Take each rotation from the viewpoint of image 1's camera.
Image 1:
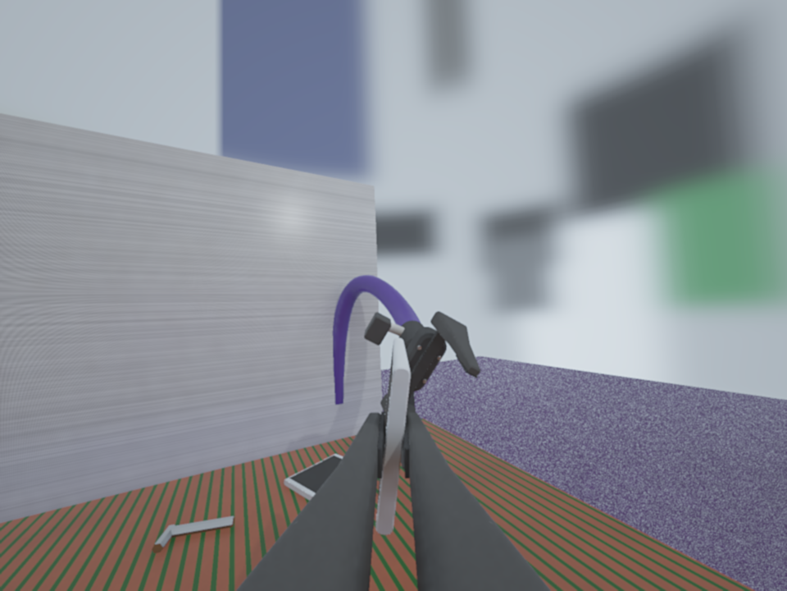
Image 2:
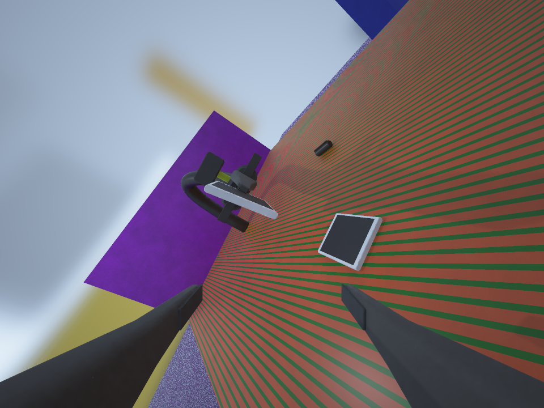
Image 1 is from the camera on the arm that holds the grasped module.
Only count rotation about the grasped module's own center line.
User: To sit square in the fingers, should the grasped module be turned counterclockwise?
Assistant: Yes
